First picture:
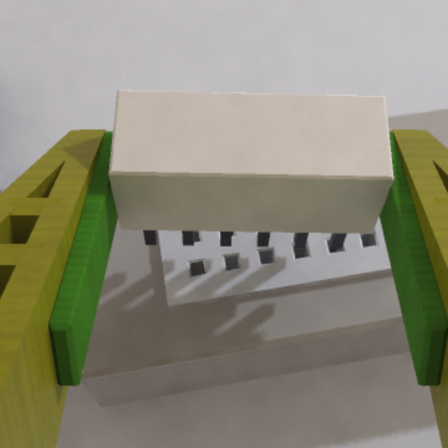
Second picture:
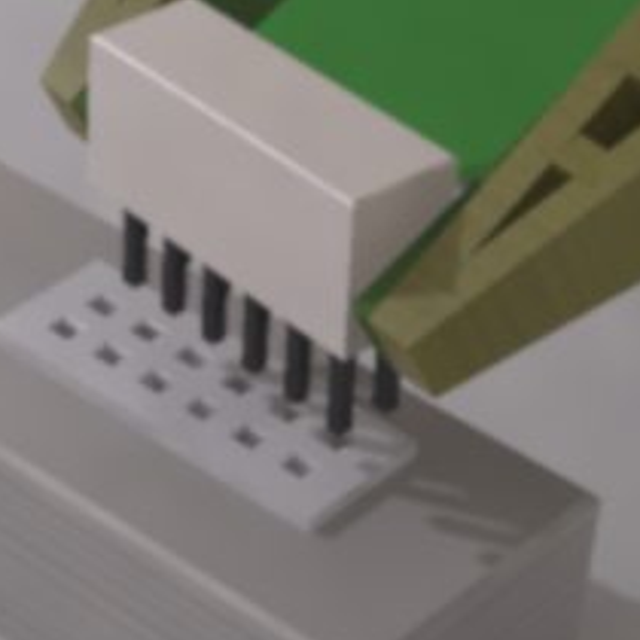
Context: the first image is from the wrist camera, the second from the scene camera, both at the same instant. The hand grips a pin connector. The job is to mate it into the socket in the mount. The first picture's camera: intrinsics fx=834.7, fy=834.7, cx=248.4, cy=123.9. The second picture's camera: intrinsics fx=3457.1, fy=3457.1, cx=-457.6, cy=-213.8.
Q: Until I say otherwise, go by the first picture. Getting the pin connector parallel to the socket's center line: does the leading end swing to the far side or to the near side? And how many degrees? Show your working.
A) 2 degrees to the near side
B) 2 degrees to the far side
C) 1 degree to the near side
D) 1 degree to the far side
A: If it were straight, the pin connector would be seen about 23° from end-on
It's seen about 25° from end-on
Its tail end leans 25 - 23 = 2° to the far side, so its leading end points to the near side
Answer: B
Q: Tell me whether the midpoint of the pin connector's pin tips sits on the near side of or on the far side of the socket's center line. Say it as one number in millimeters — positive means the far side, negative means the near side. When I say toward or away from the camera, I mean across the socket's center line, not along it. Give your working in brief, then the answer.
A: The first picture: leading end at (244, 224), socket at (280, 237)
The second picture: leading end at (256, 342), socket at (198, 382)
Let g be the gap along the axis, d the offset away from the first picture's camera, and s the offset to the right in the first picture
s ≈ -5.2 mm
In the first picture it looks 1.3 mm out along the axis: 0.37 g + 0.93 d + 0.05 s = 1.3
In the second picture it looks 4.0 mm out along the axis: 0.8 g - 0.41 d + 0.45 s = 4.0
Solving: g = 7.3 mm, d = -1.2 mm
Answer: -1.2
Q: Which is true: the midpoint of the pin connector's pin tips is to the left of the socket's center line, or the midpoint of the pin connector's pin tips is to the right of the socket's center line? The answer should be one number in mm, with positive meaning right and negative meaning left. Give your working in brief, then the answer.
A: Leading end at (244, 224), socket at (280, 237)
Gap along the axis ≈ 7.3 mm
Pushed straight in, it lands at (244, 243)
Its miss has a component of 35.7 px left
Scale that way ≈ 6.81 px/mm
Offset = 35.7 / 6.81 = 5.2 mm
Answer: -5.2
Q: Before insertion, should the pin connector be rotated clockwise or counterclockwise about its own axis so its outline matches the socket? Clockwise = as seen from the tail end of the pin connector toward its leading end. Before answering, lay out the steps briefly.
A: Across its leading end, its midline runs from (146, 223) to (340, 226)
Matched to the socket, that would run from (147, 238) to (338, 211)
So it's rolled about 10° clockwise
Answer: Counterclockwise
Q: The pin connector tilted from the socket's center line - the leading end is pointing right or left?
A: Left
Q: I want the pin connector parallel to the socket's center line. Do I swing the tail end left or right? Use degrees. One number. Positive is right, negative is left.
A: -2
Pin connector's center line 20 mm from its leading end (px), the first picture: (250, 154)
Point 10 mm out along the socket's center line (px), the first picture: (282, 210)
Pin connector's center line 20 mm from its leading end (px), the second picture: (265, 144)
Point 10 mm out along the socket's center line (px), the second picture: (208, 288)
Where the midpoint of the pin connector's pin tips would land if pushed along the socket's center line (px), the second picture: (248, 410)
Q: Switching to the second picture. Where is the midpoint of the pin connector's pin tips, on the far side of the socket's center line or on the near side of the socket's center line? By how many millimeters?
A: Near side, 3.0 mm
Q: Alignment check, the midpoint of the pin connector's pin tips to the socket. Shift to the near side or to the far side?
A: Far side
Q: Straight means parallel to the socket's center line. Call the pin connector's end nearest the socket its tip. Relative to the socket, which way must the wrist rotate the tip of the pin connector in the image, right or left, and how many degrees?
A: Left, 3 degrees
